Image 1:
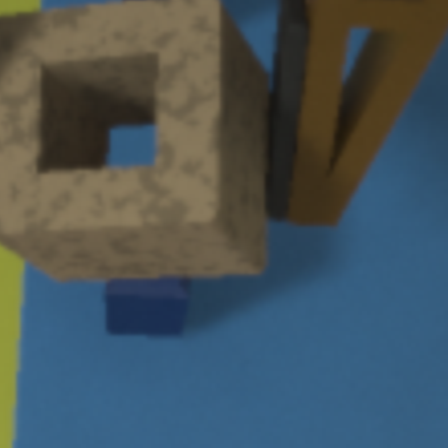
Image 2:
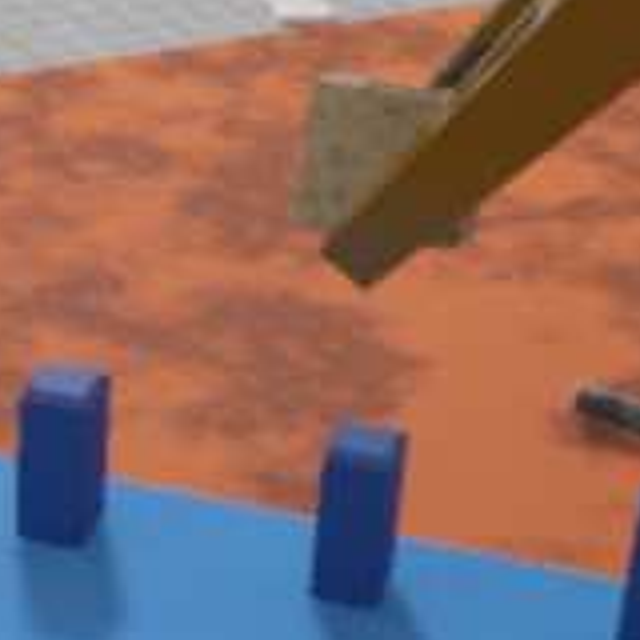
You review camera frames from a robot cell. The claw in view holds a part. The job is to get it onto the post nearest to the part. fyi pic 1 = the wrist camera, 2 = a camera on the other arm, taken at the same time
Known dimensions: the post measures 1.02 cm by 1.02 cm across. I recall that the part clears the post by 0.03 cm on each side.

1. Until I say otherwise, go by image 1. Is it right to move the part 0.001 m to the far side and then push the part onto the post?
Not yet. Tilt the part's back end 18.5° right, pivoting on its leading end. Then make that move, and push it straight on.
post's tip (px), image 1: (149, 253)
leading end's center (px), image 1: (160, 174)
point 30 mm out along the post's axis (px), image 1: (156, 177)
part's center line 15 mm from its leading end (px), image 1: (111, 126)
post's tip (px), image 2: (367, 438)
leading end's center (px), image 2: (385, 229)
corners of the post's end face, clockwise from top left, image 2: (346, 420), (399, 430), (387, 457), (334, 447)
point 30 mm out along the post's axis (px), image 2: (388, 246)
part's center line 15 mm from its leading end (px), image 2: (402, 116)
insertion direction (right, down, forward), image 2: [-0.11, 0.89, 0.45]
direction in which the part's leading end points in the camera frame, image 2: [-0.15, 0.98, 0.14]
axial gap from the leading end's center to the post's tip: 0.033 m
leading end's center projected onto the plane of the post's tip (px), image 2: (362, 439)
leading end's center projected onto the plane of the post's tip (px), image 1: (152, 258)
